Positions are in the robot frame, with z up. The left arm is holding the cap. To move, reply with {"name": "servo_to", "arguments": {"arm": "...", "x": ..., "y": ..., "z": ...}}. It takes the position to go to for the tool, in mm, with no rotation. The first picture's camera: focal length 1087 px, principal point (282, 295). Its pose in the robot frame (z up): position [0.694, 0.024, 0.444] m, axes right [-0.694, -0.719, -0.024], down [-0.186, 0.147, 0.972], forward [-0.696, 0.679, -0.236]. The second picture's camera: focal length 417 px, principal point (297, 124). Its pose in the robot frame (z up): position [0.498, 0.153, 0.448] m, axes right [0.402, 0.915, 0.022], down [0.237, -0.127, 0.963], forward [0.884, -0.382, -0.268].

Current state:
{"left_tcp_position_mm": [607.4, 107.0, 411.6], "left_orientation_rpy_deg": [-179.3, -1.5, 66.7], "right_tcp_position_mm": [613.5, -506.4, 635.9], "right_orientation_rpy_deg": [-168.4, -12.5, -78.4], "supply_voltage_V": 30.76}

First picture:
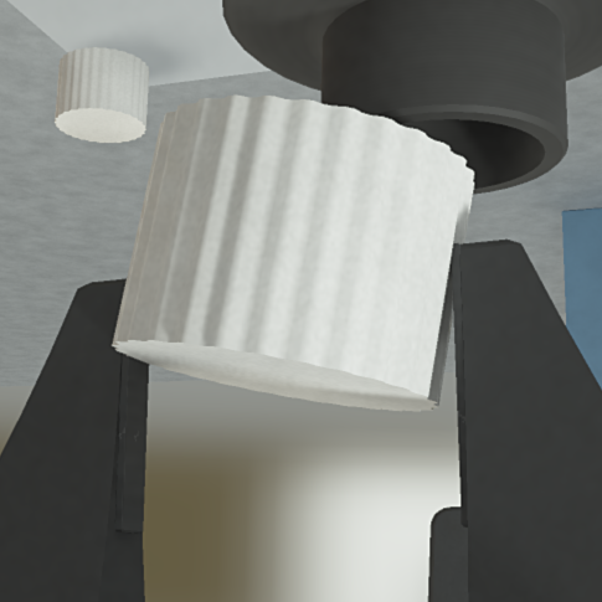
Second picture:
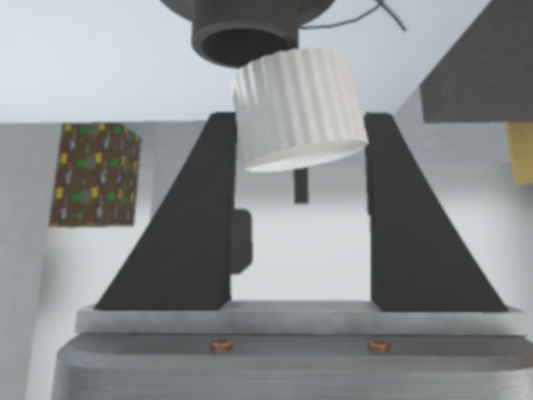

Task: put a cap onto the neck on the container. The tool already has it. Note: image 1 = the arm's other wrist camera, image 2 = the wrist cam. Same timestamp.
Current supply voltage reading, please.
30.76 V

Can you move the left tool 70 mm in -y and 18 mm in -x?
{"name": "servo_to", "arguments": {"arm": "left", "x": 589.4, "y": 37.0, "z": 411.6}}

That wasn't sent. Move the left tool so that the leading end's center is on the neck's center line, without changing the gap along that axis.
{"name": "servo_to", "arguments": {"arm": "left", "x": 591.4, "y": 100.7, "z": 411.6}}
